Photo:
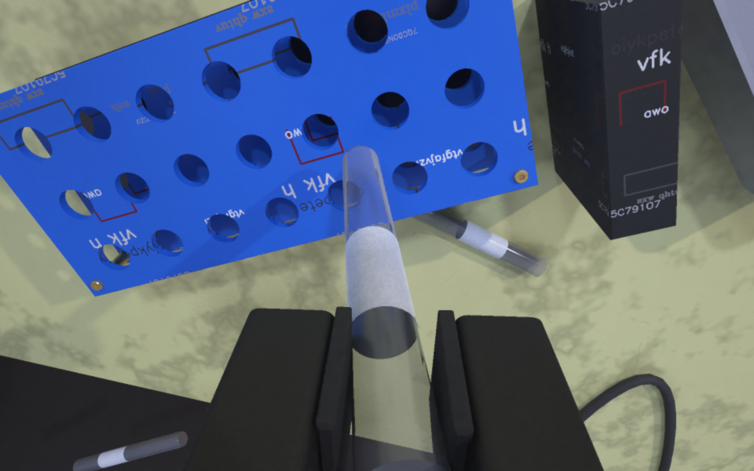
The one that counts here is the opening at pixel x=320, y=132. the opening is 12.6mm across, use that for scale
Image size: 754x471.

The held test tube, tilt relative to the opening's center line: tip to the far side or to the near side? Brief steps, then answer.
Tip at [360, 162]
50 mm back along its center line: [371, 246]
If it were straight, that would be at [344, 247]
The difference has a component of 8.1 px to the near side
At about 3.98 px/mm, that's 8.1 / 3.98 = 2.0 mm
Its rear end leans asin(2.0 / 50) = 2° that way, so its tip points to the far side
Answer: Far side

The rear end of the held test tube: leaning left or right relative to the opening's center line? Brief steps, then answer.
Tip at [360, 162]
50 mm back along its center line: [371, 246]
If it were straight, that would be at [344, 247]
The difference has a component of 25.6 px right
At about 4.64 px/mm, that's 25.6 / 4.64 = 5.5 mm
Its rear end leans asin(5.5 / 50) = 6° that way, so its tip points left
Answer: Right
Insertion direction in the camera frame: [0.04, -0.51, 0.86]
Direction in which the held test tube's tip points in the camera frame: [-0.08, -0.50, 0.86]
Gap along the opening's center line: 16.3 mm
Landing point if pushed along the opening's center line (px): [363, 144]
